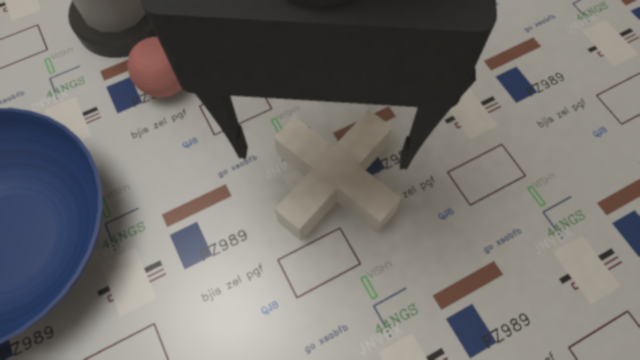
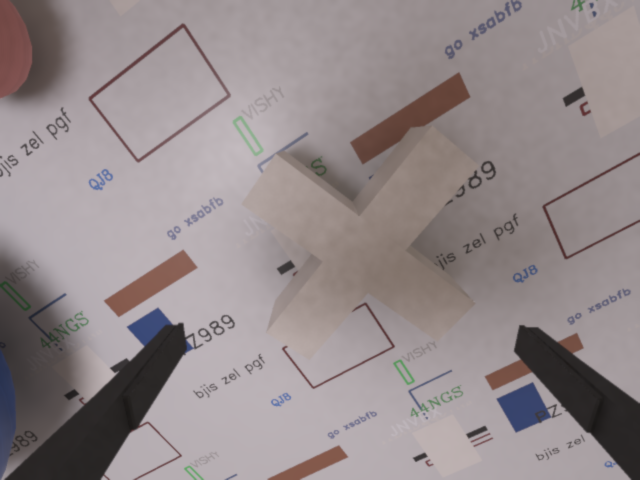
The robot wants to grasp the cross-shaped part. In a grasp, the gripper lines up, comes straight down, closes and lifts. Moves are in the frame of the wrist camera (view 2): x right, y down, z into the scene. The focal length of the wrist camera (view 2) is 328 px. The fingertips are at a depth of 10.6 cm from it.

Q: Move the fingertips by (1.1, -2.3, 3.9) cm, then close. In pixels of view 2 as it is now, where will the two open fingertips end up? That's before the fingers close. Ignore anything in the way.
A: (246, 257) and (487, 258)

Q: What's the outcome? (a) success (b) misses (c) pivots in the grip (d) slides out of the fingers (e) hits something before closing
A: a

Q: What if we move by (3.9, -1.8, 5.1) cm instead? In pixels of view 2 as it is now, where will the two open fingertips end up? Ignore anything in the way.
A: (309, 267) and (532, 268)

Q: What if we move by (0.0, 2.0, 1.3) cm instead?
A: (200, 381) and (494, 383)
